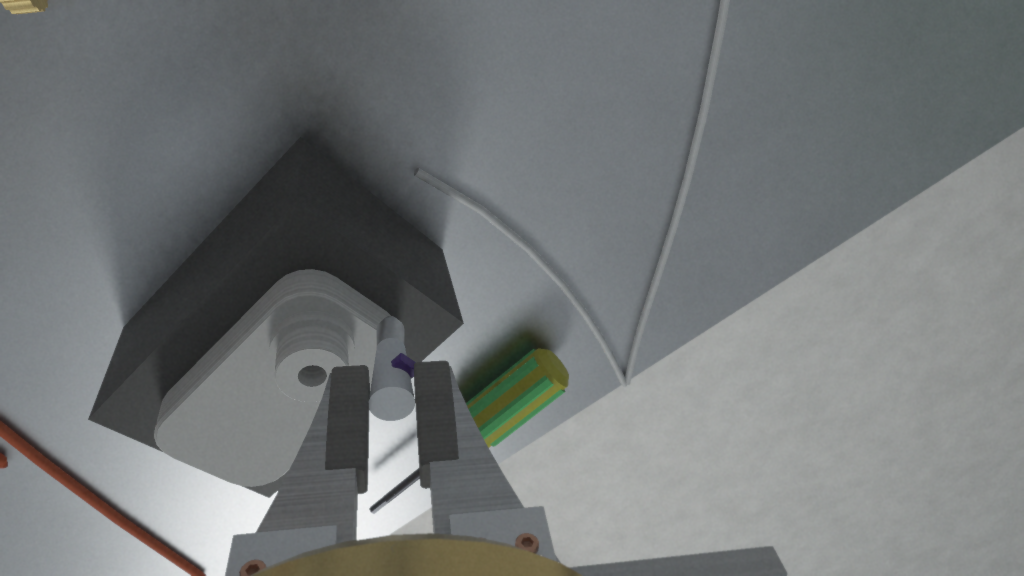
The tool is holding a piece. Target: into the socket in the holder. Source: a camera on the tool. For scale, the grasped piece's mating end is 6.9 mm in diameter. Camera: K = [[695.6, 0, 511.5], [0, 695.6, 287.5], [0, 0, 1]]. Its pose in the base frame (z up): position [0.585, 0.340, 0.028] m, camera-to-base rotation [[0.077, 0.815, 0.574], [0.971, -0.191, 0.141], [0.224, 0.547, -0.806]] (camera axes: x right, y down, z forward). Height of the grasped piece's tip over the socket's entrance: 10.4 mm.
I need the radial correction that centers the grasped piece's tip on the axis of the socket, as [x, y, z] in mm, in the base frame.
[21.0, -24.8, 0.0]

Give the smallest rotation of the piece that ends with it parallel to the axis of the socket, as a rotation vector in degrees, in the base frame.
[-4, 0, 0]

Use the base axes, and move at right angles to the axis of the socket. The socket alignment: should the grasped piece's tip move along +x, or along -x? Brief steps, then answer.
Move right ≈ -21.1 mm, along [0.16, 0.99, 0.00]
Move farther from the camera ≈ 24.7 mm, along [0.99, -0.16, 0.00]
x: -21.1 × 0.16 + 24.7 × 0.99 = 21.1 mm
Final answer: +x

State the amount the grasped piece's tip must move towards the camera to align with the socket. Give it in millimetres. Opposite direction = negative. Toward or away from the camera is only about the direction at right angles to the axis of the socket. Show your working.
Tip at x=390, y=321, socket at x=312, y=376
Gap along the axis ≈ 10.4 mm
Pushed straight in, it lands at x=387, y=298
Its miss has a component of 71.7 px closer to the camera
Scale that way ≈ 2.9 px/mm
Offset = 71.7 / 2.9 = 24.7 mm
Final answer: -24.7

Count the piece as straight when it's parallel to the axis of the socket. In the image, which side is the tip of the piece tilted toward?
Right

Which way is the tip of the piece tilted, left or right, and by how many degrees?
Right, 4 degrees

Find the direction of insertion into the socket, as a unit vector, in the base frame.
[0.00, 0.00, -1.00]

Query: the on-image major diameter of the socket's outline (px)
29 px

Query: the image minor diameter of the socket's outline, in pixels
21 px

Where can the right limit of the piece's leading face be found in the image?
x=397, y=321

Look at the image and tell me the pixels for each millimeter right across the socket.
3.7

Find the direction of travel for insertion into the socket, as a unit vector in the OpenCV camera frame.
[-0.22, -0.55, 0.81]

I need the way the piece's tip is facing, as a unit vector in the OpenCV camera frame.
[-0.15, -0.55, 0.82]

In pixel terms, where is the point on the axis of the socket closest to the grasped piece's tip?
x=312, y=401
